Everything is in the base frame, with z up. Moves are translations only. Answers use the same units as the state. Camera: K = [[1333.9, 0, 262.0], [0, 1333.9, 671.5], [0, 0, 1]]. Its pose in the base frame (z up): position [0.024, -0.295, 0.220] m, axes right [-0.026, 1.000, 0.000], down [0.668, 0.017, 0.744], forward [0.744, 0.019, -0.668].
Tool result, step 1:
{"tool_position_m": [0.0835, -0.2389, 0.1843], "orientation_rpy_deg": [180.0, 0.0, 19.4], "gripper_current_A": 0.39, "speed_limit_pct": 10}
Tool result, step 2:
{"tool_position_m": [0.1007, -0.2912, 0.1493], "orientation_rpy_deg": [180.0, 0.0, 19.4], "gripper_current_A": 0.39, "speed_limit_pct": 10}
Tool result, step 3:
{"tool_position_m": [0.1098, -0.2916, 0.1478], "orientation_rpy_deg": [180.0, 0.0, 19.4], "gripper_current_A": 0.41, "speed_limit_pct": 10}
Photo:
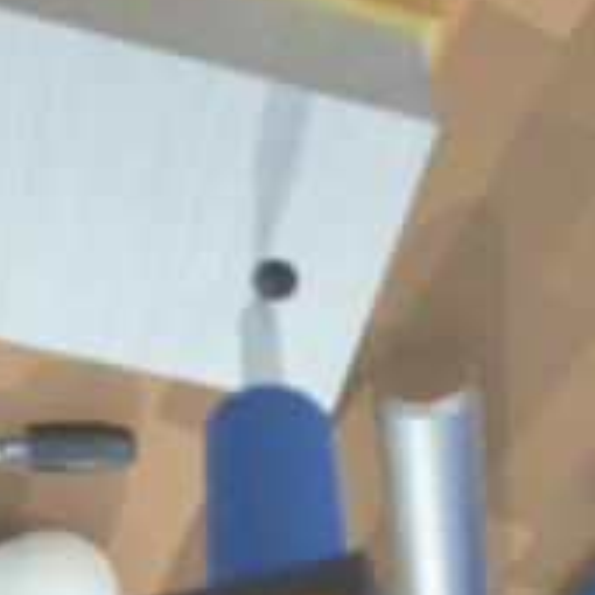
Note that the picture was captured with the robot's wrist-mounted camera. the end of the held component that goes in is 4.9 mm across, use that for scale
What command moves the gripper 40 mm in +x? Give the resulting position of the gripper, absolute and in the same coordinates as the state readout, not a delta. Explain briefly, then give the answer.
Now at [0.1098, -0.2916, 0.1478]
Move by [0.0400, 0.0000, 0.0000]
x: 0.1098 + 0.0400 = 0.1498
y: -0.2916 + 0.0000 = -0.2916
z: 0.1478 + 0.0000 = 0.1478
So: [0.1498, -0.2916, 0.1478]

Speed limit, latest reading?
10%
